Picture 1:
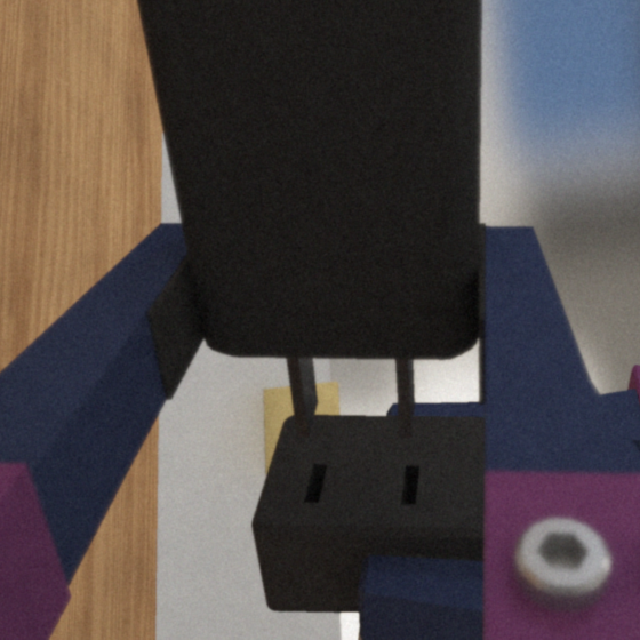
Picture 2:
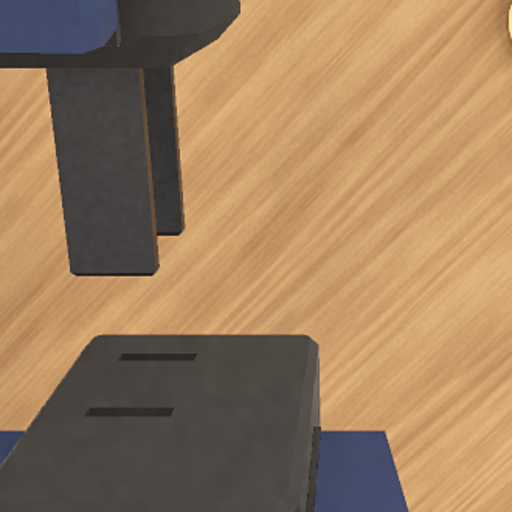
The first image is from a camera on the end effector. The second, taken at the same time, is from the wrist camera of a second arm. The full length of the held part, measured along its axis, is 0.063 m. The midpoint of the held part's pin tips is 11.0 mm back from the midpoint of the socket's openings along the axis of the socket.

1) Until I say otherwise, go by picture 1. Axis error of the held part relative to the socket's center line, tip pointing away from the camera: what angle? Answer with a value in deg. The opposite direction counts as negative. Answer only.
0

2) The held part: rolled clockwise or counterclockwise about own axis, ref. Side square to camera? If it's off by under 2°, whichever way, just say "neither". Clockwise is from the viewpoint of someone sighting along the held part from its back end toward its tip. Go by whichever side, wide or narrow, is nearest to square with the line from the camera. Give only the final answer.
clockwise

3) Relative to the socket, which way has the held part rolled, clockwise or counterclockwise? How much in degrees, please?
0°

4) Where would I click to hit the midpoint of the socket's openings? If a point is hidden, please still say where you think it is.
(363, 483)

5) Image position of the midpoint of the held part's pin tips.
(357, 421)

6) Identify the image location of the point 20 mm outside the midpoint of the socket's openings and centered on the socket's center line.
(352, 365)

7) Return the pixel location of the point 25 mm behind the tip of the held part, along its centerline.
(342, 253)

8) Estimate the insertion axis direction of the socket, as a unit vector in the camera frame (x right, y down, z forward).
[0.00, 0.87, 0.49]

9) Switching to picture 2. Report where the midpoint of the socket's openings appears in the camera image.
(144, 382)

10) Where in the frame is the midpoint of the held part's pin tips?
(132, 253)

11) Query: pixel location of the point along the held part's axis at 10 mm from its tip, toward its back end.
(120, 122)

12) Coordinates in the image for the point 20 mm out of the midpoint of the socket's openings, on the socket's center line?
(121, 135)

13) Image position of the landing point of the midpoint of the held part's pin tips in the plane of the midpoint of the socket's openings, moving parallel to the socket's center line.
(144, 382)

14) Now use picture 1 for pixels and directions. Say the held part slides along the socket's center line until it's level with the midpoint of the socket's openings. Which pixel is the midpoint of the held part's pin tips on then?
(363, 483)

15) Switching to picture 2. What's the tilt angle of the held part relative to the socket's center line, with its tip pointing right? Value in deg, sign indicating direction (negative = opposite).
0

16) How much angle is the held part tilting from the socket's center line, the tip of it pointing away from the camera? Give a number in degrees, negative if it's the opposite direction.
0
